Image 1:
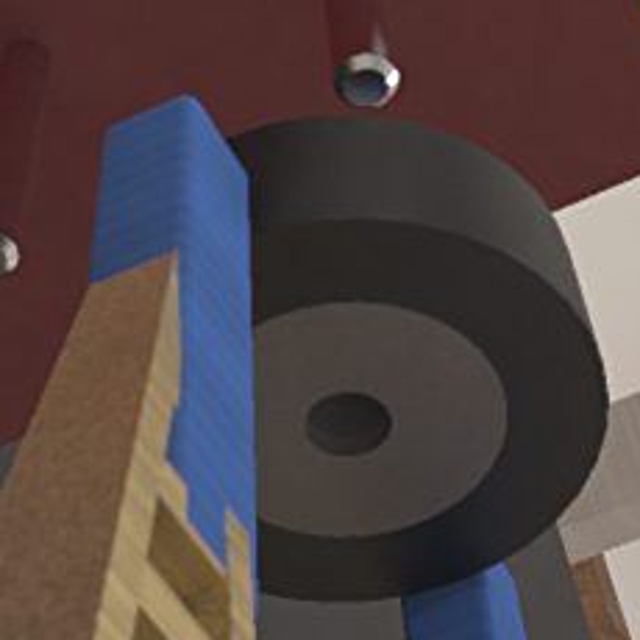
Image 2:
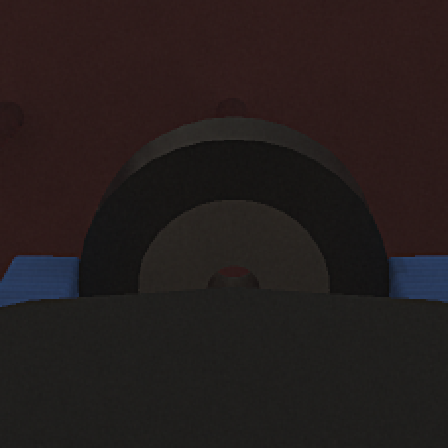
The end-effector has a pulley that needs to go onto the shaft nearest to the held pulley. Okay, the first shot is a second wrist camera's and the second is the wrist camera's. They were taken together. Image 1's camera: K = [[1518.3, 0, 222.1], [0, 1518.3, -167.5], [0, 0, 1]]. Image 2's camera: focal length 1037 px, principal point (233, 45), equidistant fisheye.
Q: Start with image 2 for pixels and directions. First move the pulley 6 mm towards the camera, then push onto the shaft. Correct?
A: Yes. It's already straight, so go ahead.
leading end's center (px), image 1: (336, 302)
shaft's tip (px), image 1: (366, 87)
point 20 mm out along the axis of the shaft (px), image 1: (384, 215)
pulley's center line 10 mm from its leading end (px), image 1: (344, 390)
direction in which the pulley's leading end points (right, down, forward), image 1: [0.00, -0.43, 0.90]
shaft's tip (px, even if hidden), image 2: (231, 164)
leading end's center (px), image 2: (233, 254)
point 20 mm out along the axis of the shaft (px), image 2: (231, 200)
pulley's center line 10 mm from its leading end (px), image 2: (233, 280)
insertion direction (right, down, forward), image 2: [0.00, -0.15, 0.99]
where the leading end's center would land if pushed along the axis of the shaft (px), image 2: (233, 197)
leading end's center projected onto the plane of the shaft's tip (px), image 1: (318, 111)
